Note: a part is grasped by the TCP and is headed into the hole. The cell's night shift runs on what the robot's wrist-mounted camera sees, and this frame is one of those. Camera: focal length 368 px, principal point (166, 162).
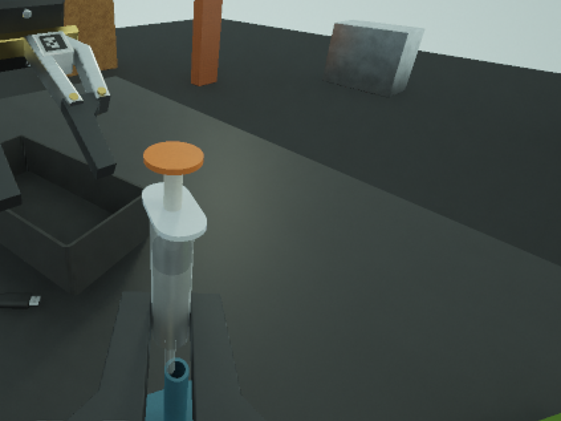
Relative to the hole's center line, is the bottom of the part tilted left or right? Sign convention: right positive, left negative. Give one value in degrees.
0

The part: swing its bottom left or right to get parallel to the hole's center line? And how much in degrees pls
0°

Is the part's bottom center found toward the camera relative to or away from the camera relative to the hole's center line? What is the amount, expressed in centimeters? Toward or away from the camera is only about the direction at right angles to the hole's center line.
toward, 0.13 cm

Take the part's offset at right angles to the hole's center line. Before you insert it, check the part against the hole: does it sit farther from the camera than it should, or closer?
Closer

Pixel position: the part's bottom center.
(169, 369)

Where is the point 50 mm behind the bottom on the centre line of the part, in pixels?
(171, 262)

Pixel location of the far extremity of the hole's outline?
(176, 360)

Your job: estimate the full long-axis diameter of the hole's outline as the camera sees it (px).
18 px

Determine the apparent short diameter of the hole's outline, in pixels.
17 px

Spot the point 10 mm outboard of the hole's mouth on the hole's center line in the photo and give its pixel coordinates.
(177, 351)

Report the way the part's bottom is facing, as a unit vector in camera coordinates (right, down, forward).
[-0.01, 0.87, 0.49]

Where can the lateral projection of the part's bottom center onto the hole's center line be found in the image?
(176, 366)

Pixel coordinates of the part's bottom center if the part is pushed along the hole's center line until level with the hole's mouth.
(169, 372)
